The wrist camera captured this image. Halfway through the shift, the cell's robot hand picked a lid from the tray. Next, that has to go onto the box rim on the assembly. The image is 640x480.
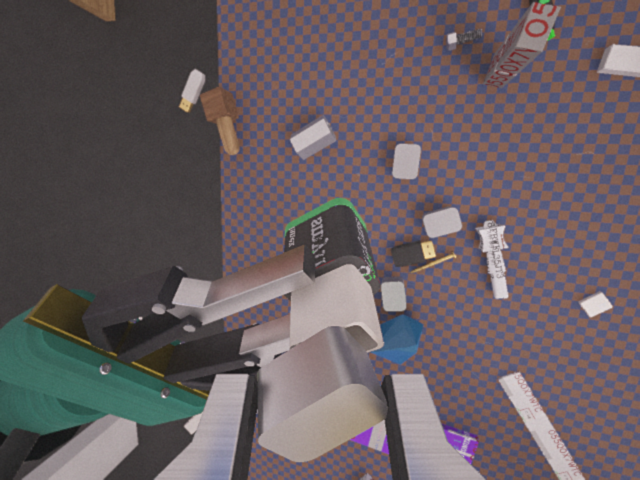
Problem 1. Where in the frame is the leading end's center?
[313, 364]
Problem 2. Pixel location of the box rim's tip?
[336, 347]
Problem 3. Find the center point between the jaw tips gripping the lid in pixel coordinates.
[320, 381]
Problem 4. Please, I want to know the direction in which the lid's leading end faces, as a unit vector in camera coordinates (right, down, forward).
[-0.20, -0.50, 0.84]
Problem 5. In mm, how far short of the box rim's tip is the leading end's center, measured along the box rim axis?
5.2 mm
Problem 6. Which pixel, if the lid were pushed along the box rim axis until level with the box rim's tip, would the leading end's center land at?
[313, 349]
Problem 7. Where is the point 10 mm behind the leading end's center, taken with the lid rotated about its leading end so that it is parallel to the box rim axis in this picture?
[314, 397]
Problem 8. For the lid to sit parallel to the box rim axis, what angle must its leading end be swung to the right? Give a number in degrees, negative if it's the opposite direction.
9
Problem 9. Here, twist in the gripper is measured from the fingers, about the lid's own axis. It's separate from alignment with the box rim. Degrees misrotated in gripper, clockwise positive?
-33°
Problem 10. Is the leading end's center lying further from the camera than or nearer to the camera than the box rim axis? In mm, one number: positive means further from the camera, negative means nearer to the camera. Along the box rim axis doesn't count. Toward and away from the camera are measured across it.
0.8
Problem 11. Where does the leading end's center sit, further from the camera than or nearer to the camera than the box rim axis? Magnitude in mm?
0.8 mm further
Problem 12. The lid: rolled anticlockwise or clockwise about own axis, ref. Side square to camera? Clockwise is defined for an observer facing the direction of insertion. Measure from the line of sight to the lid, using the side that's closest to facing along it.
anticlockwise
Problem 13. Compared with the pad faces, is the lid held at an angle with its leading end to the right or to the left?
left
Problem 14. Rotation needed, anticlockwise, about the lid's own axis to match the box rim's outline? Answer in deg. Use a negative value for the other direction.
0
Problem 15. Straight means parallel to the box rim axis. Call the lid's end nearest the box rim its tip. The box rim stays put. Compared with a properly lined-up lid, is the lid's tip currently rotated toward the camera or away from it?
The tip is rotated 10° away from the camera.
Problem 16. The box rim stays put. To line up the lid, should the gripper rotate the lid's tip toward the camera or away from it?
Rotate the tip 10° toward the camera.
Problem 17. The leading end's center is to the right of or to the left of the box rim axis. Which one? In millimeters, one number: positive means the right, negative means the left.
-7.9
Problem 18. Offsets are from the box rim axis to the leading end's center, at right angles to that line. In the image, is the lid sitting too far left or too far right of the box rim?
Left
